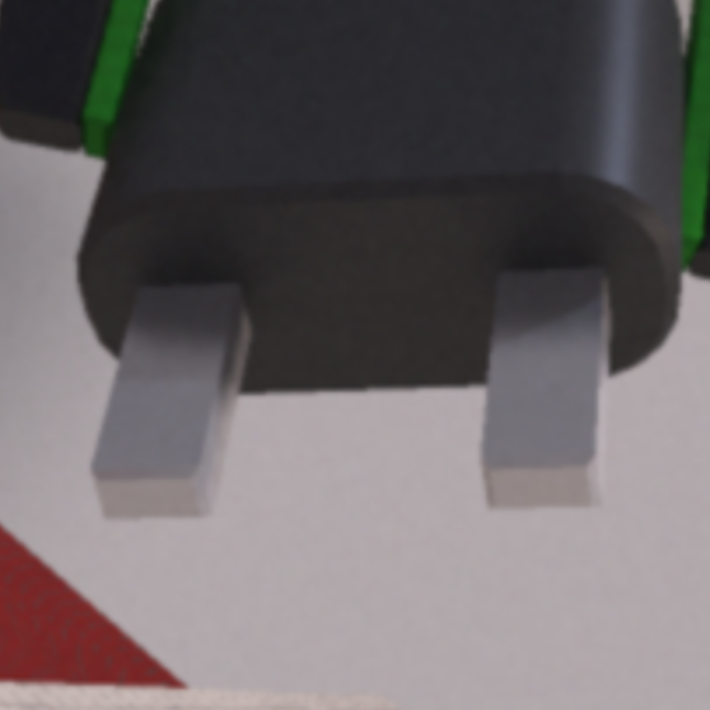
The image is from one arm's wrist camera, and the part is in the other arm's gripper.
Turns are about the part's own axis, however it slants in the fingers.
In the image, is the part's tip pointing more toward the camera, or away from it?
Toward
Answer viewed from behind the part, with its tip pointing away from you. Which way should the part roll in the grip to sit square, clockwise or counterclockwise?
Counterclockwise
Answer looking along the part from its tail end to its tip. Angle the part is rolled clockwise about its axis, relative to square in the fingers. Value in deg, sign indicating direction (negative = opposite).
+17
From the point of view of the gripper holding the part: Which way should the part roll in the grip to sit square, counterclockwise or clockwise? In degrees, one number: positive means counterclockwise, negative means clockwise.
+17
